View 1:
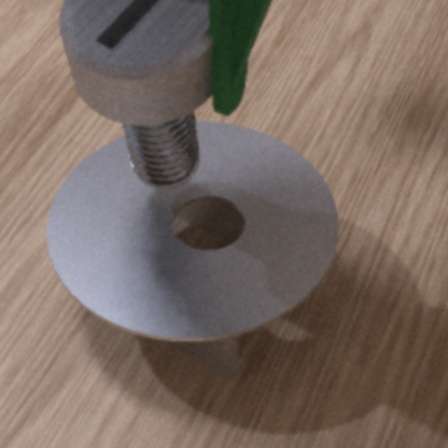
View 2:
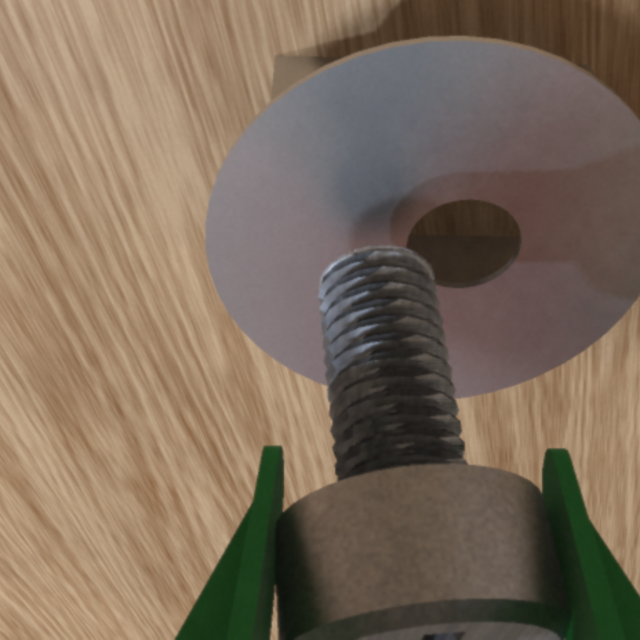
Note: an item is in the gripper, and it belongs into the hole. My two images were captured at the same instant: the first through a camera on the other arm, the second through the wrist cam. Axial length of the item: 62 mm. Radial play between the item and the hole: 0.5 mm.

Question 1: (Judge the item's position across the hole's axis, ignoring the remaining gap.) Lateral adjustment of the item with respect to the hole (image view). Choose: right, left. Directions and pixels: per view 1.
Right

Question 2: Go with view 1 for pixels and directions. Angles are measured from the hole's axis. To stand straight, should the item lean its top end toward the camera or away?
away

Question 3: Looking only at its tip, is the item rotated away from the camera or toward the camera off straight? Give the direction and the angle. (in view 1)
Away from the camera, 12°

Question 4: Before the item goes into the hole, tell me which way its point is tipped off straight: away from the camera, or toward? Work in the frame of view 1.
Away

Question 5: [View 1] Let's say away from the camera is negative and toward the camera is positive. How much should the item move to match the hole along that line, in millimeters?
+12.7 mm

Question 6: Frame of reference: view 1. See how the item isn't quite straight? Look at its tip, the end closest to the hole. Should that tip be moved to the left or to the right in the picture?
Left

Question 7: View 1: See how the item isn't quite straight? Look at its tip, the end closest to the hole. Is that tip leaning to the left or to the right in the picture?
Right
